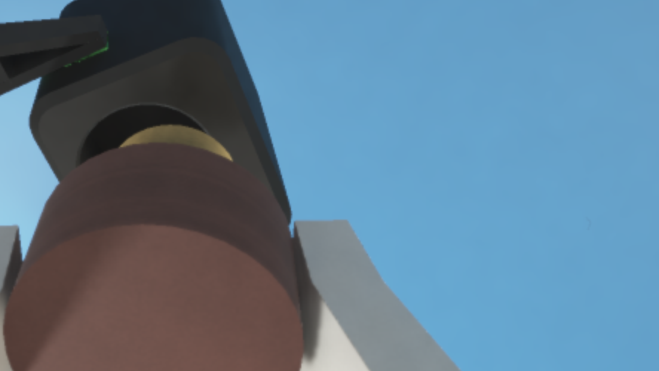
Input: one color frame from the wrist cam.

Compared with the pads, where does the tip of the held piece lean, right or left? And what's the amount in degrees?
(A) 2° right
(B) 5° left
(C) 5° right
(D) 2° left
C
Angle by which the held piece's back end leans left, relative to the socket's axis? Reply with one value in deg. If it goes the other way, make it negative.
5
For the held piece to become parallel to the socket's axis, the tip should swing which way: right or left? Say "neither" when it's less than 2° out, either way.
left
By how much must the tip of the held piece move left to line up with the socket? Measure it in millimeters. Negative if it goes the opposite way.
5.7
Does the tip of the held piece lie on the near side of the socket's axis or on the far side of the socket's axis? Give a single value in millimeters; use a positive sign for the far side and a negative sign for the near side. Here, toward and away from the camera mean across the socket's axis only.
-3.4
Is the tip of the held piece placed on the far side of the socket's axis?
no
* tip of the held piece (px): (173, 179)
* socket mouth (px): (147, 167)
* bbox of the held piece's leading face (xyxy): [112, 125, 234, 230]
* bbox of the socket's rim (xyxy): [79, 106, 215, 224]
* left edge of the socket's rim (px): (79, 169)
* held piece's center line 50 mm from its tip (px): (154, 335)
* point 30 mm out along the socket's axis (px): (147, 241)
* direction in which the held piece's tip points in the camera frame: [0.05, -0.51, 0.86]
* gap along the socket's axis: 11.5 mm
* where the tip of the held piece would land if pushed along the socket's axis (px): (171, 154)
